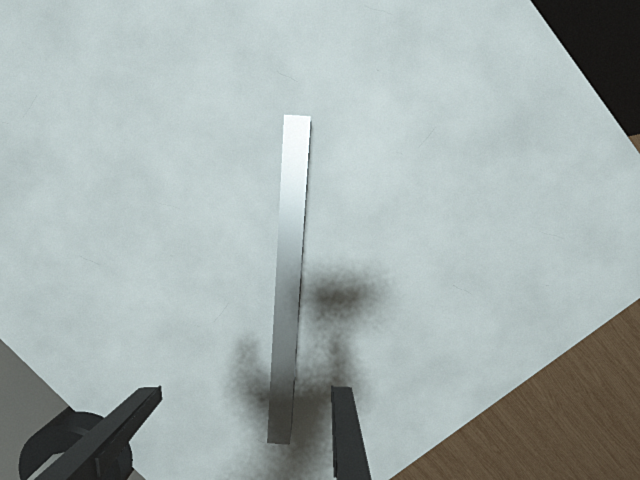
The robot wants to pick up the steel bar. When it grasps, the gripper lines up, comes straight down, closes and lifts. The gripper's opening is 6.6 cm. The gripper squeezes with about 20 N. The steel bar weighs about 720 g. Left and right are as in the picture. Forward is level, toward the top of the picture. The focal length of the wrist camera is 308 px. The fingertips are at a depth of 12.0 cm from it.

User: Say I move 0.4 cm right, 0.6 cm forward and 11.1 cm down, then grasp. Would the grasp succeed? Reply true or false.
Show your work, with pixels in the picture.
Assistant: Open fingertips: (245, 291) and (334, 291)
Their height above the table: 3.2 cm
Way in: clear.
Between the pads: nothing. They close 1.4 cm short of it.
Answer: false
